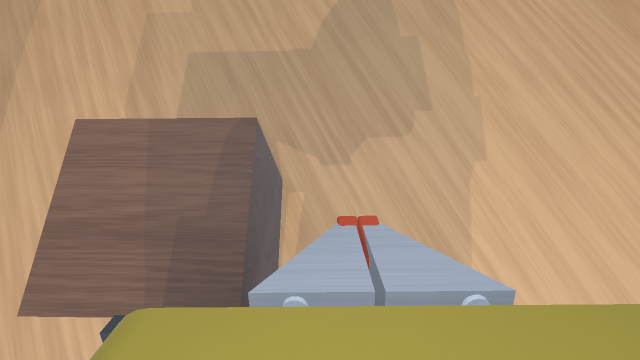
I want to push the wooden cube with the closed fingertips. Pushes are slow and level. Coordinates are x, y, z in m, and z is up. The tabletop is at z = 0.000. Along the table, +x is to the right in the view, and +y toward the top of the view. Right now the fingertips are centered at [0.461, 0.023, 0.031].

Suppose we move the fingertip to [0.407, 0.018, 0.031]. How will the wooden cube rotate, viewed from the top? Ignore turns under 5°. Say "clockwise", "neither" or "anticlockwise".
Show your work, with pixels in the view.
The push goes from [356, 230] to [211, 245].
In the view, it goes mostly left.
The center of mass is at [189, 227].
The push's line passes below the center of mass.
Pushing left, below the center of mass, turns it clockwise.
Answer: clockwise

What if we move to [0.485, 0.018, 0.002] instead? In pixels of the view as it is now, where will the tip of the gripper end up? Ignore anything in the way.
[404, 253]

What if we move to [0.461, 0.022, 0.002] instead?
[352, 246]

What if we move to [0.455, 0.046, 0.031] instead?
[339, 174]

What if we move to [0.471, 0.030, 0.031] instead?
[380, 212]

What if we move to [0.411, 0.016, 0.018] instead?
[232, 254]

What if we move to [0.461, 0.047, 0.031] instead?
[354, 172]
